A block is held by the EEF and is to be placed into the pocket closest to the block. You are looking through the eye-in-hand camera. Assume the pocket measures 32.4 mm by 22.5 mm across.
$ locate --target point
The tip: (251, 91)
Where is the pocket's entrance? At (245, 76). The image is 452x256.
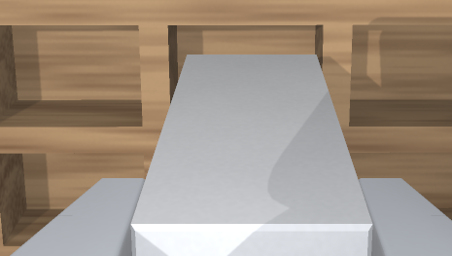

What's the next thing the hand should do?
It's lined up and straight, so guide it straight in.
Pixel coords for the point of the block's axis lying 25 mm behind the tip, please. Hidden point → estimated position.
(251, 141)
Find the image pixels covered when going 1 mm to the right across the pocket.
4.7
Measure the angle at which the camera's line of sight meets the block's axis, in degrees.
19.0
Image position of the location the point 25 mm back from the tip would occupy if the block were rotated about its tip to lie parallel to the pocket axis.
(252, 141)
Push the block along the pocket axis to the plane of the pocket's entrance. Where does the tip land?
(251, 76)
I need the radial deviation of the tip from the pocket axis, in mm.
1.2
